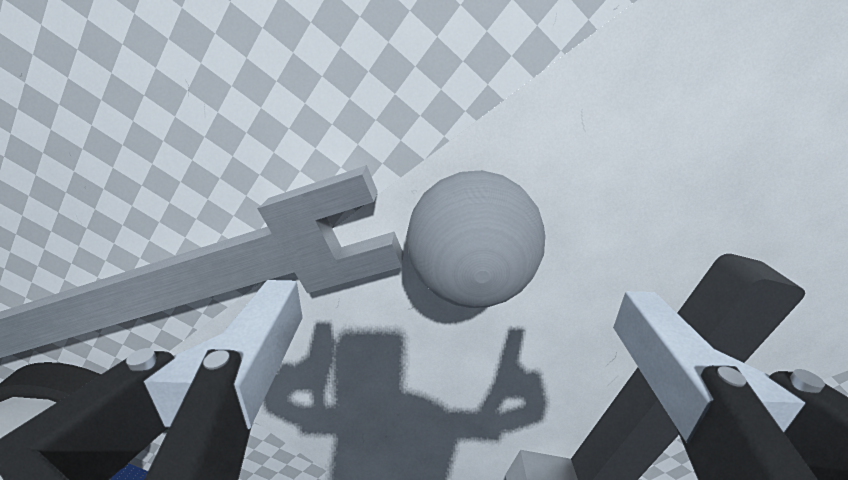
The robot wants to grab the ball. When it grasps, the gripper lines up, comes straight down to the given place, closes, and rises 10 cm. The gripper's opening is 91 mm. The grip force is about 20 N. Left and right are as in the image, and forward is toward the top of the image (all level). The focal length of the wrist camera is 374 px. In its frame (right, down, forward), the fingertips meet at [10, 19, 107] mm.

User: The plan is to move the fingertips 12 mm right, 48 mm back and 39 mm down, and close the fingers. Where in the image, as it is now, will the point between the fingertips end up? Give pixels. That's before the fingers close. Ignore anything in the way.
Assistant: [476, 337]

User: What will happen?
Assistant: The fingers miss it, and close on air.

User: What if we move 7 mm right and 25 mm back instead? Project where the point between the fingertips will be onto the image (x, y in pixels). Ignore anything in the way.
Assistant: [477, 369]

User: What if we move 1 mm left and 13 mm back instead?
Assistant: [453, 339]
